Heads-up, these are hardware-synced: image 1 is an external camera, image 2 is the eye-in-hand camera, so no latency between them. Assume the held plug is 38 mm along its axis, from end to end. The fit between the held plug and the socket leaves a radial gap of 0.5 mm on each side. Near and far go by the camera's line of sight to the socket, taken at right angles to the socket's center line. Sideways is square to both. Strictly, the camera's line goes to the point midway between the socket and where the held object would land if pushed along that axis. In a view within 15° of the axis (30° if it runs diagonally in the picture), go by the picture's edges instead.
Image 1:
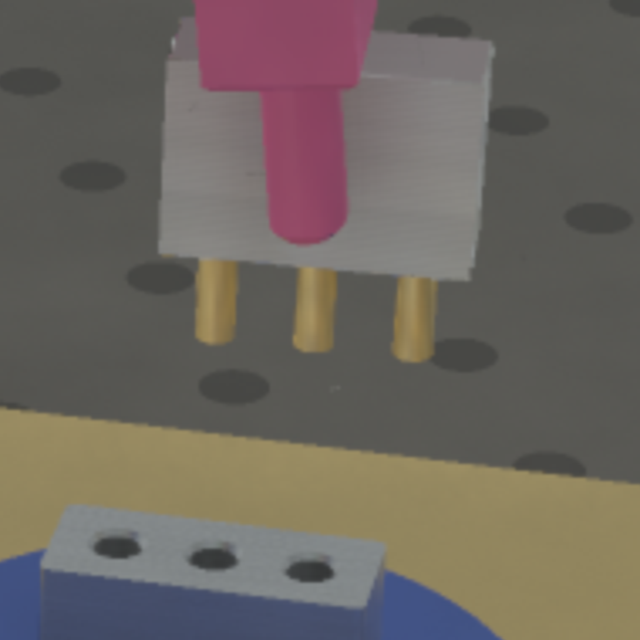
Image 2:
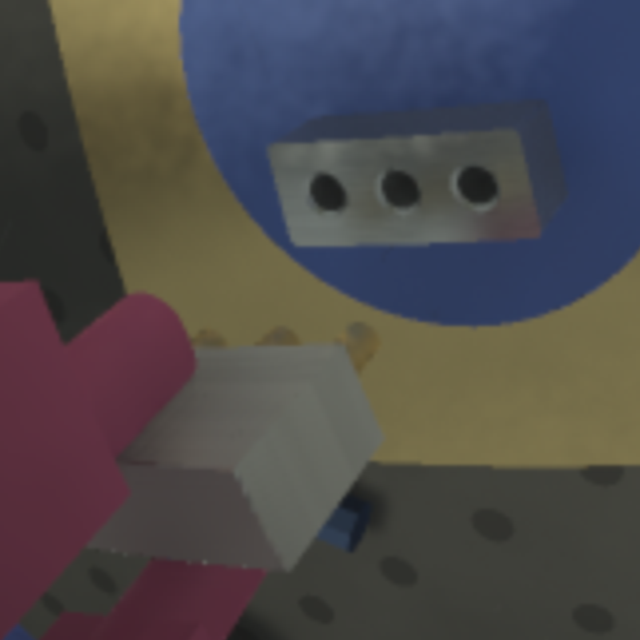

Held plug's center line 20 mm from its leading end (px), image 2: (207, 422)

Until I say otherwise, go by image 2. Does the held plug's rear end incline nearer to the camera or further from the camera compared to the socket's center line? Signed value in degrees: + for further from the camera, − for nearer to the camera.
2

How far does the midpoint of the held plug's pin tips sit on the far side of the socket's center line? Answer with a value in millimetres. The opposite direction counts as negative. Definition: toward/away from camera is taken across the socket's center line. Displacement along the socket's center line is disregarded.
14

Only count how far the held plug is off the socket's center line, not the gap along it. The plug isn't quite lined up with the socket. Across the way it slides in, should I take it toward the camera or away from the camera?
toward
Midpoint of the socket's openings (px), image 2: (397, 191)
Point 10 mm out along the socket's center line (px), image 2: (368, 218)
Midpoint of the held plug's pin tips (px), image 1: (313, 344)
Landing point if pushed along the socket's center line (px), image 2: (361, 268)
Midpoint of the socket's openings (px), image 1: (213, 555)
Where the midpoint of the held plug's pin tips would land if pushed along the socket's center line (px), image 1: (305, 517)
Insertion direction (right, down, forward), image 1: [0.01, 0.83, 0.55]
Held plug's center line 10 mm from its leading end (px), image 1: (317, 268)

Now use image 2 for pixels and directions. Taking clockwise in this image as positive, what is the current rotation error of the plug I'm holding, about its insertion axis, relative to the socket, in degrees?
-4°

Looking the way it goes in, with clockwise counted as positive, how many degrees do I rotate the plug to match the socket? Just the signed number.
+4
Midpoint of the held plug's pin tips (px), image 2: (285, 341)
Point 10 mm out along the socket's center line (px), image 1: (215, 483)
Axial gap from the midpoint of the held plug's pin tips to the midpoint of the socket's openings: 24 mm
